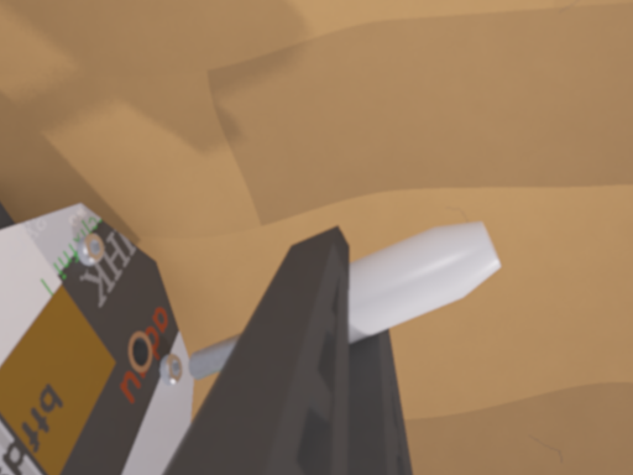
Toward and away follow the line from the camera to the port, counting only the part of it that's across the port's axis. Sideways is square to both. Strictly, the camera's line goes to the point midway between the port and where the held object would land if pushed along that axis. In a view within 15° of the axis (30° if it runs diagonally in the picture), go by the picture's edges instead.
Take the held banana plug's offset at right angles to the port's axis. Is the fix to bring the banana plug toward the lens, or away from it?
Away from the lens, 1.7 mm.
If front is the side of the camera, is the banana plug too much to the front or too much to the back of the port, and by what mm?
Too much to the front, 1.7 mm.
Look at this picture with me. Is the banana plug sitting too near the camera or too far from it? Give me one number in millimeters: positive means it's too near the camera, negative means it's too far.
+1.7 mm
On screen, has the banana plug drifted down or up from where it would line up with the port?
Down
